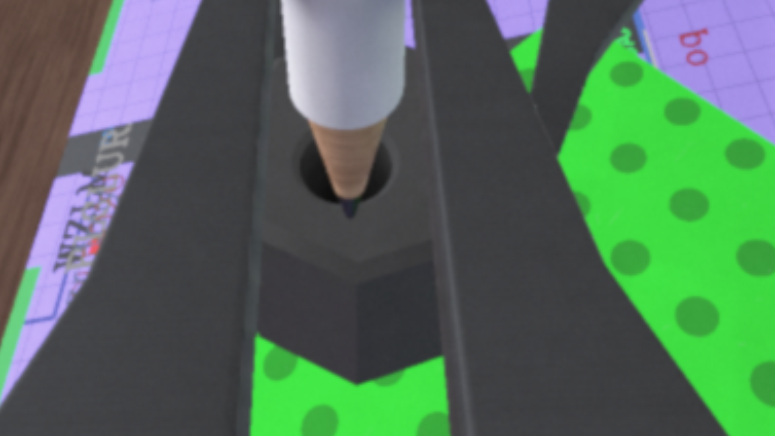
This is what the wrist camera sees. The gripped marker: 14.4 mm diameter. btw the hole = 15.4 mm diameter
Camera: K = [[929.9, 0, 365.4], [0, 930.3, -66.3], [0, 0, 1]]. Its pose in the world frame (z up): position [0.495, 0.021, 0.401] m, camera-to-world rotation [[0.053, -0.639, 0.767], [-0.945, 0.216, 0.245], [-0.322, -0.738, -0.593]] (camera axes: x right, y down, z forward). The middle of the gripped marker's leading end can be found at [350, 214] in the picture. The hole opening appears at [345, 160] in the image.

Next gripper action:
Move the gripped marker 0.6 mm to the left and 15.3 mm further from the camera. Then slide it straight in.
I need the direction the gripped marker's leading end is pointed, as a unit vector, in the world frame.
[0.00, 0.32, -0.95]
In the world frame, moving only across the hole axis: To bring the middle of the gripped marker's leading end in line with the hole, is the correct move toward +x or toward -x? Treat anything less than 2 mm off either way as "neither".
+x
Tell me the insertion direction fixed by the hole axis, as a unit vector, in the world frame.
[0.00, 0.33, -0.95]
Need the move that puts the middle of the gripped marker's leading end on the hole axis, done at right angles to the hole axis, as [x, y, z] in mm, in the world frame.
[15.3, 1.7, 0.6]
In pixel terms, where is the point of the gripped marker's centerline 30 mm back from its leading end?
[346, 77]
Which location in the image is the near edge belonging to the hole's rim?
[346, 200]
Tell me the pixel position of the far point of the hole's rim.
[345, 123]
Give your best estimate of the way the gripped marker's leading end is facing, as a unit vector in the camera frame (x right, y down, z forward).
[0.01, 0.77, 0.64]
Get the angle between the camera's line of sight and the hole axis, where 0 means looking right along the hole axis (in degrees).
37°
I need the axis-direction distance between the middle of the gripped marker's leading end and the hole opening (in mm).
7.7 mm
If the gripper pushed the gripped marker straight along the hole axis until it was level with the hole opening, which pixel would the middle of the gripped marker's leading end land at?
[350, 244]
